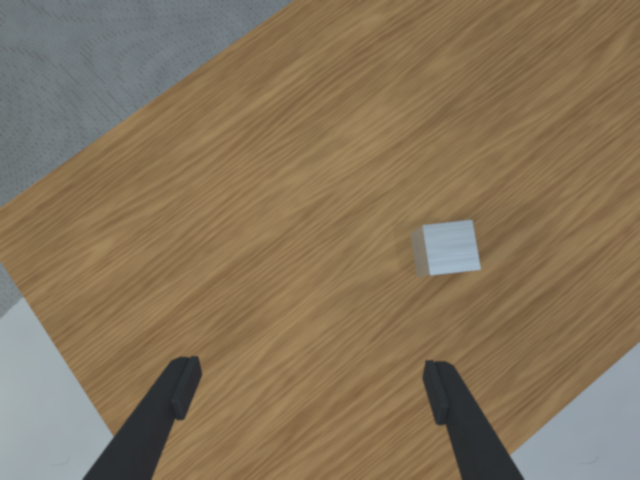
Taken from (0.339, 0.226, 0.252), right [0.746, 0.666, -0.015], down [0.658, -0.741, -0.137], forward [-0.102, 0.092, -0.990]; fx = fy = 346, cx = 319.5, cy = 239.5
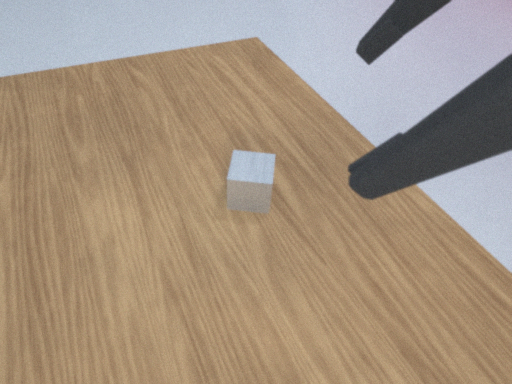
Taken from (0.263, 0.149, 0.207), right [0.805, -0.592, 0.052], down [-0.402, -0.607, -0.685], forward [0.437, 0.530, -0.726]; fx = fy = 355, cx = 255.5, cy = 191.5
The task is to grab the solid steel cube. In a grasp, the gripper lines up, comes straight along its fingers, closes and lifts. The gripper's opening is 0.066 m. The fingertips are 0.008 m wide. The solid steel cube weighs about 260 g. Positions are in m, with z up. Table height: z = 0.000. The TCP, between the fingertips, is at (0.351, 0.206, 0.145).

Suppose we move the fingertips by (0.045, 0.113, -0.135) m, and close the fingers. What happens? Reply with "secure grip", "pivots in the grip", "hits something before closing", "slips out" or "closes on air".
hits something before closing

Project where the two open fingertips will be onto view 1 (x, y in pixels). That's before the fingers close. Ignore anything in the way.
(427, 243) and (522, 244)
